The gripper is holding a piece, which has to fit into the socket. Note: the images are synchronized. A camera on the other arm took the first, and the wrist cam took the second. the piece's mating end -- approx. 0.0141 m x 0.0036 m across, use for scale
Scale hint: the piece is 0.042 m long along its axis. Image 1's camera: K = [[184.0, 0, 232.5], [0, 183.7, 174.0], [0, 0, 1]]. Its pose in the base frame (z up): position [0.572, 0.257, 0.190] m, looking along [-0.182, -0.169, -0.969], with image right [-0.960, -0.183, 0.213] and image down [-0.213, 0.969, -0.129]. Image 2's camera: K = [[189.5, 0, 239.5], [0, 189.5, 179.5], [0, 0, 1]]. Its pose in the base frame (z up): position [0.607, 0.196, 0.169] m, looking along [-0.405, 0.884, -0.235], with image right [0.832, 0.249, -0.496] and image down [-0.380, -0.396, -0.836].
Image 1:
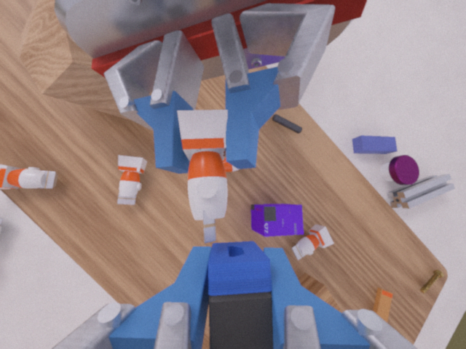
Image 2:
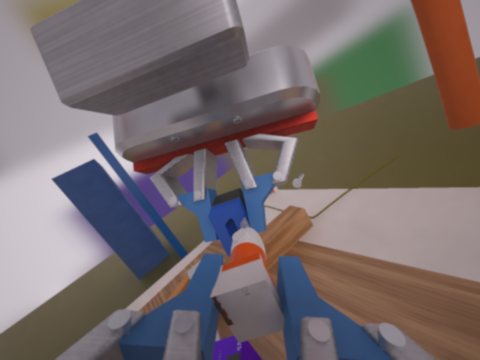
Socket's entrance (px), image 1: (235, 250)
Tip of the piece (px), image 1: (210, 238)
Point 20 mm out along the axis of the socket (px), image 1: (233, 192)
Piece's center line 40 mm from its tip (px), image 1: (204, 127)
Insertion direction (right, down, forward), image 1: [0.04, 0.99, -0.16]
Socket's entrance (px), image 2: (233, 232)
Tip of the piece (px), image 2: (247, 229)
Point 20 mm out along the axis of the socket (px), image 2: (229, 260)
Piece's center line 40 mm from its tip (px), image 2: (250, 307)
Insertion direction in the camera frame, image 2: [0.04, -0.33, 0.94]
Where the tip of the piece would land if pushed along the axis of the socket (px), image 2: (247, 224)
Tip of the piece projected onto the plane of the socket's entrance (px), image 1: (210, 252)

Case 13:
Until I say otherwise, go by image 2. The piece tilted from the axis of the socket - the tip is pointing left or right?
Left

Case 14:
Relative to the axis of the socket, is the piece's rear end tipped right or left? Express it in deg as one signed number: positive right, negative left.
2

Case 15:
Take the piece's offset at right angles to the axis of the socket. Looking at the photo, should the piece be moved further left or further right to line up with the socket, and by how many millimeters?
Further left, 7.0 mm

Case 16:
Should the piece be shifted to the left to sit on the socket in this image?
Yes

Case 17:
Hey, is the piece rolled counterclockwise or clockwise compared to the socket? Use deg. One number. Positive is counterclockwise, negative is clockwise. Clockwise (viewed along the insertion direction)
2

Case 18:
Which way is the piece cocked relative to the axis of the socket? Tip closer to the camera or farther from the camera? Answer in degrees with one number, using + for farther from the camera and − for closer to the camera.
1

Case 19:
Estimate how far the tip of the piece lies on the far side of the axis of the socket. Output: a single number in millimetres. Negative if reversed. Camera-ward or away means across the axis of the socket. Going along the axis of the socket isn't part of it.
-5.4

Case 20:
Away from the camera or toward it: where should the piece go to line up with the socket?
Away from it
